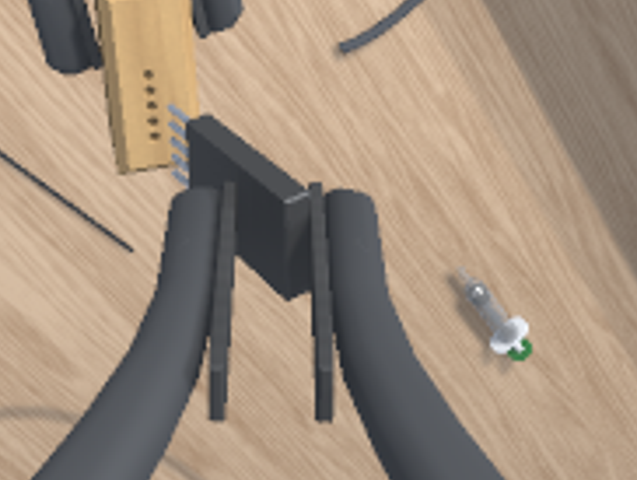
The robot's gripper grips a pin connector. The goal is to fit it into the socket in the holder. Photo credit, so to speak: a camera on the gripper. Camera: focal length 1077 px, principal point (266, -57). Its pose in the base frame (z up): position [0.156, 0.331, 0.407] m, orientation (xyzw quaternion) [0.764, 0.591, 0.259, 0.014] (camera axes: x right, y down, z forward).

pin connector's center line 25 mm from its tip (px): (275, 228)
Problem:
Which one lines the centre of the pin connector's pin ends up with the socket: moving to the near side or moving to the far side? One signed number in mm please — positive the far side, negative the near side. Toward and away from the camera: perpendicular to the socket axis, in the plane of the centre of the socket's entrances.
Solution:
0.7
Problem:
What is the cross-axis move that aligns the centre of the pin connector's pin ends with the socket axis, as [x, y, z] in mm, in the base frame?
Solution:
[0.7, -1.6, -0.2]
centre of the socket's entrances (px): (151, 107)
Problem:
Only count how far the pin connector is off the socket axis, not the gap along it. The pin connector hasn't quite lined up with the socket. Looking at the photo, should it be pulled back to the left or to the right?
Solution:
It should be pulled back to the left.
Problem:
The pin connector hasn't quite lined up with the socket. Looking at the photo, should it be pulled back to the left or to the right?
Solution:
It should be pulled back to the left.
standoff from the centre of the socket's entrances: 11.8 mm
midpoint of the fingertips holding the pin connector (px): (272, 204)
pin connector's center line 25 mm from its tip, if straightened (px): (204, 248)
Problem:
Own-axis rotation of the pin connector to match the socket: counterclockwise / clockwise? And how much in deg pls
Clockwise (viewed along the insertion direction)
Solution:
counterclockwise, 1°
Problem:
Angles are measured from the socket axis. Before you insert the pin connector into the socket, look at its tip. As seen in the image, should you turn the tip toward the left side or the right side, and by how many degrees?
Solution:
The right side, 20 degrees
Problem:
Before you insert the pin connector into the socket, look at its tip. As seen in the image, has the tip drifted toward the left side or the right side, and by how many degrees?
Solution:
The left side, 20 degrees
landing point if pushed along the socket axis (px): (160, 99)
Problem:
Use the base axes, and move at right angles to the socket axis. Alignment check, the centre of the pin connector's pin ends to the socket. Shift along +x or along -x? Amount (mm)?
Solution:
+x, 0.7 mm
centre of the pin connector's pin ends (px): (172, 140)
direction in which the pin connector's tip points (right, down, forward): [-0.55, -0.27, 0.79]
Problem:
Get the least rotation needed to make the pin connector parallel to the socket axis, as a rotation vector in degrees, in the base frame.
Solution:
[20, -3, 0]
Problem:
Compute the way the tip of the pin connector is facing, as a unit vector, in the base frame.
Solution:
[-0.01, -0.20, -0.98]
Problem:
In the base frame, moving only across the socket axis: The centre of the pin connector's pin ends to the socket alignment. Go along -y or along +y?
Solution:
-y
